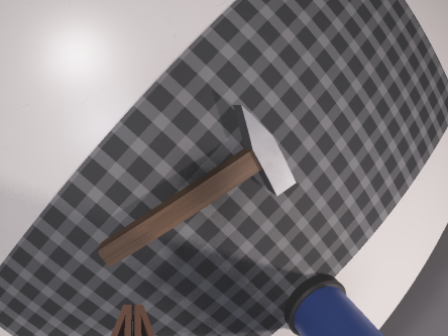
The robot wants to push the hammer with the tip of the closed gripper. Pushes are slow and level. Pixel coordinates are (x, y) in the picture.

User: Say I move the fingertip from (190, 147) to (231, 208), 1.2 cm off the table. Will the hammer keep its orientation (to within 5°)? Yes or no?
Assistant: No
